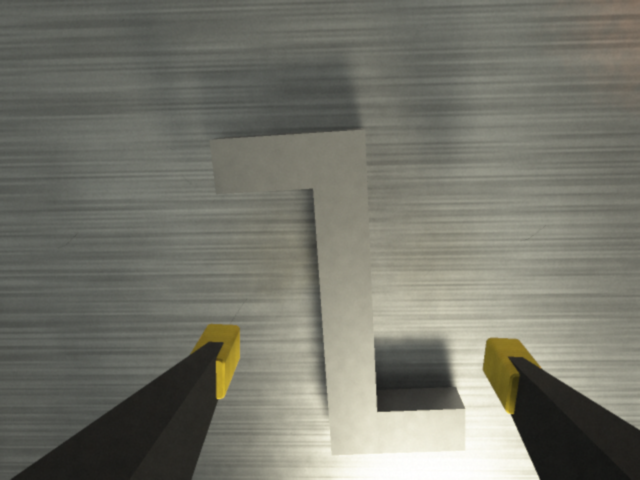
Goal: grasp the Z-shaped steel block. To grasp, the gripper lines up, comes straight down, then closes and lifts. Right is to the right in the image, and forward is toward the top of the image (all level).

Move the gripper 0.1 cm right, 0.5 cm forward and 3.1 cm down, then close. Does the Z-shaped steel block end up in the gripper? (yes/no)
yes
